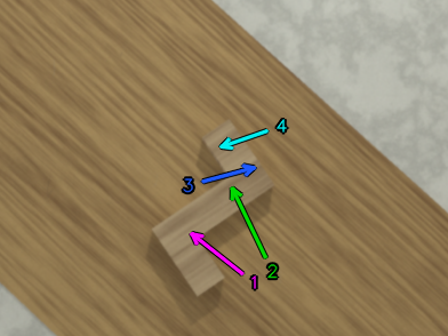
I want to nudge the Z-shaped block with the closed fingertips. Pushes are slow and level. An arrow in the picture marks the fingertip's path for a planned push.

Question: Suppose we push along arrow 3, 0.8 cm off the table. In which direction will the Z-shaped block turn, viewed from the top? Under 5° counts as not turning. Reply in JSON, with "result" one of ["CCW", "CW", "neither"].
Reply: {"result": "CW"}
